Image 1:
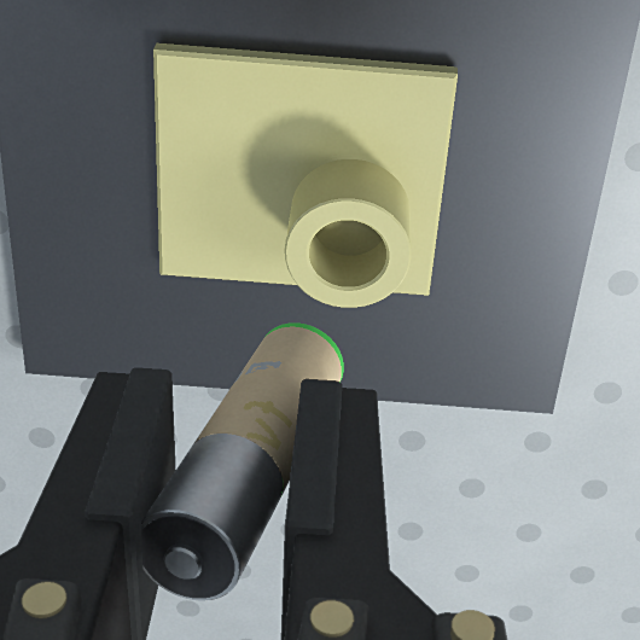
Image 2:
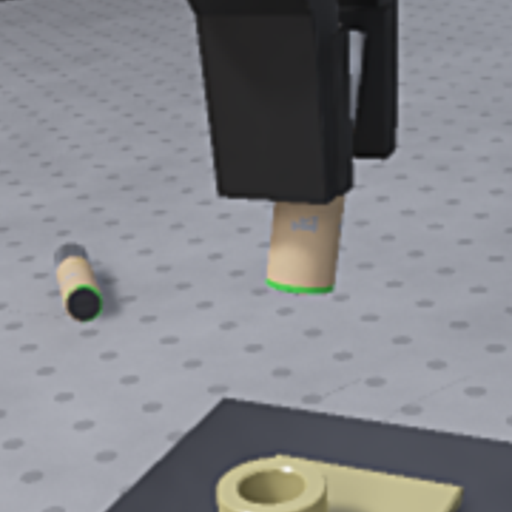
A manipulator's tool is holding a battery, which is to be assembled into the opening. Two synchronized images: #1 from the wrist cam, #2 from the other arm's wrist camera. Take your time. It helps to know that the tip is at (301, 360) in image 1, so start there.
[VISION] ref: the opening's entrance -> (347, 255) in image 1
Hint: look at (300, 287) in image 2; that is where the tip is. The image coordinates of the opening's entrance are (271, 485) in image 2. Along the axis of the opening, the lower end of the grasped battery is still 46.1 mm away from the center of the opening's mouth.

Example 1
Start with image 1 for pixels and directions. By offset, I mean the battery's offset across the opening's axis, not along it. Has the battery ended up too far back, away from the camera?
No
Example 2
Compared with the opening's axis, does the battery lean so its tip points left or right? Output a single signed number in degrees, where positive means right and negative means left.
+13
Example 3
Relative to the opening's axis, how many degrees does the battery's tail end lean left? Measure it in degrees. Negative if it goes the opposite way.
+13
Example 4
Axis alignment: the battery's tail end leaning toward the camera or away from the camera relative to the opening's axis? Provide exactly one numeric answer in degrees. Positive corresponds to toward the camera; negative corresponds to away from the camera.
+4
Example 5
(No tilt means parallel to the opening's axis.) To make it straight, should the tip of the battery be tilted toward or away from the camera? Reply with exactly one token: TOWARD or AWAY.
TOWARD
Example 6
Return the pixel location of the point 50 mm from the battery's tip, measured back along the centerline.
(185, 558)
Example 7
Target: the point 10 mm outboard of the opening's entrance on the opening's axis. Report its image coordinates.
(345, 282)
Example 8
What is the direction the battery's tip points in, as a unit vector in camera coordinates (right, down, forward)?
[0.26, -0.46, 0.85]
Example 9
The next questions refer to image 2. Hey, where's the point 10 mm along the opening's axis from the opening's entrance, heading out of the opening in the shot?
(268, 447)
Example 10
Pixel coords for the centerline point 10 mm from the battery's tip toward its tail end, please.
(305, 239)
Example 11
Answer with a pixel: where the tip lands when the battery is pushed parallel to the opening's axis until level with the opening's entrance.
(311, 476)
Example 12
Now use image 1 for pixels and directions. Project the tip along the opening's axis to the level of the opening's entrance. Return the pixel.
(318, 222)
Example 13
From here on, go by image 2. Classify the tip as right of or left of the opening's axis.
Right
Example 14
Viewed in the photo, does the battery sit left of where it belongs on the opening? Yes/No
No
